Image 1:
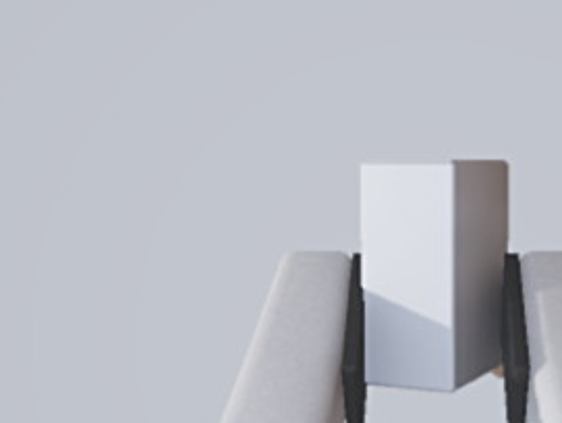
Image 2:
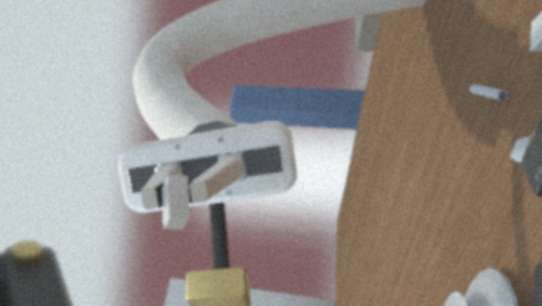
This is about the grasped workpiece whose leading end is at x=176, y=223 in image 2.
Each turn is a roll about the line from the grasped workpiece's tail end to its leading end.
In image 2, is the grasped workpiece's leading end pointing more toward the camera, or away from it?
toward
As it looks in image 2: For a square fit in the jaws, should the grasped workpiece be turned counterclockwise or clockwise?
counterclockwise
